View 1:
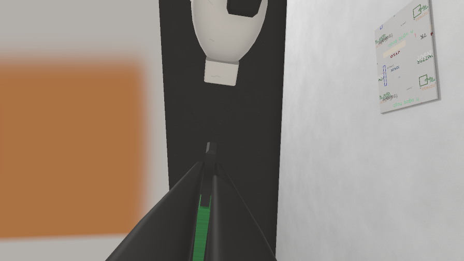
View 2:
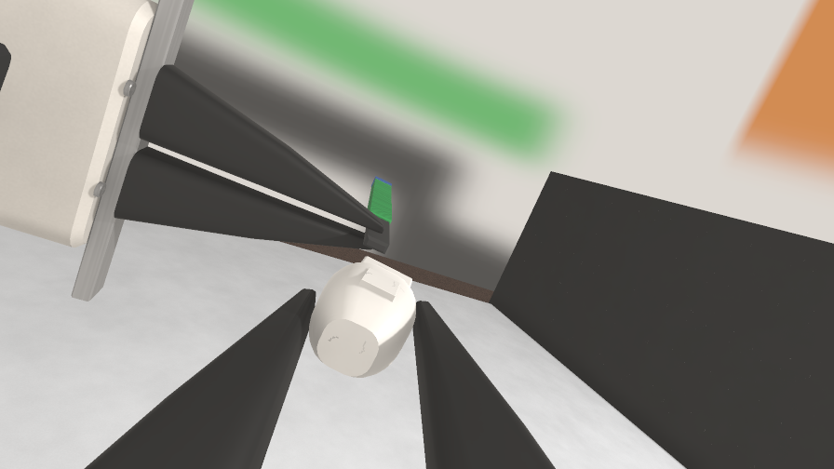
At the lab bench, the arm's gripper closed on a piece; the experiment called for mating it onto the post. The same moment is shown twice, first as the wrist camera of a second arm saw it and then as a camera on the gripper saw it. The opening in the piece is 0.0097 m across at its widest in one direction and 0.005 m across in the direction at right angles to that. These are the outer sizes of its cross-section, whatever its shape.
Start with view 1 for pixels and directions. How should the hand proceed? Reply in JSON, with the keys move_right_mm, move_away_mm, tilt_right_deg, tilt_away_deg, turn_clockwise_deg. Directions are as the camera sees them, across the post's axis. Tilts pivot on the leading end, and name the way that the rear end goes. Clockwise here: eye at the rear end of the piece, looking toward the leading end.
{"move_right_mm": -0.1, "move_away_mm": -3.0, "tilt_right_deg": 0, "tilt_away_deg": 10, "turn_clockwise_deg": 0}

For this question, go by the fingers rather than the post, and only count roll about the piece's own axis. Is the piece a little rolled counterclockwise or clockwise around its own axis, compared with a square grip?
clockwise

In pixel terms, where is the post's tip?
[211, 146]

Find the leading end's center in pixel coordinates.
[220, 75]

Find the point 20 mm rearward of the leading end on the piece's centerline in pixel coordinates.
[227, 19]

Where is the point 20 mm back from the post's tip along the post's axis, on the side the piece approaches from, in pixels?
[216, 103]

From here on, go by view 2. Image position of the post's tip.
[376, 245]

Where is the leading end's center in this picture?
[381, 282]

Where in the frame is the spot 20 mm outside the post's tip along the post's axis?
[374, 265]

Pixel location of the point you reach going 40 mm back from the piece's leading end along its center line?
[349, 344]

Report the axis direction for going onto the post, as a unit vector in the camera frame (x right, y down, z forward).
[-0.06, -0.31, 0.95]

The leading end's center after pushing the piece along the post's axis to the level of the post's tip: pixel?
[383, 249]

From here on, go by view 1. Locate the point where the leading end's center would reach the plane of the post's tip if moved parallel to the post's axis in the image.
[212, 142]
